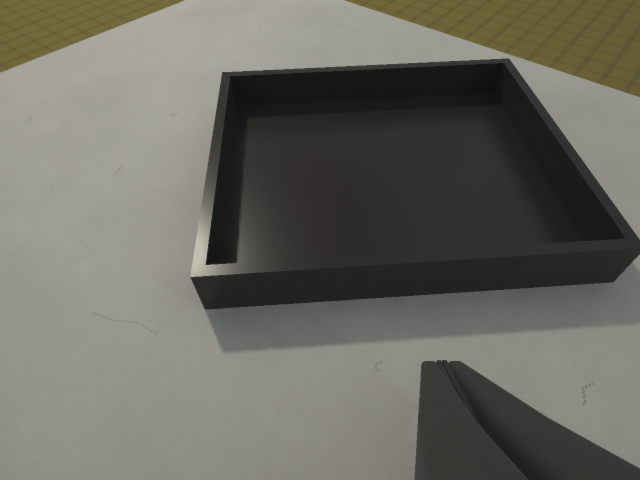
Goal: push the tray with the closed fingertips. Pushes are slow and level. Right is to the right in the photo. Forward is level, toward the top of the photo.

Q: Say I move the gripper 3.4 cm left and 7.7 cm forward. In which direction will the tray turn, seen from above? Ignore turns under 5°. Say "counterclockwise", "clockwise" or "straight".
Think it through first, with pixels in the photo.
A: The push goes from (439, 390) to (309, 183).
In the photo, it goes mostly up.
The center of mass is at (384, 168). Projected to the push's height, it's at (386, 154).
The push's line passes left of the center of mass.
Pushing up, left of the center of mass, turns it clockwise.
Answer: clockwise
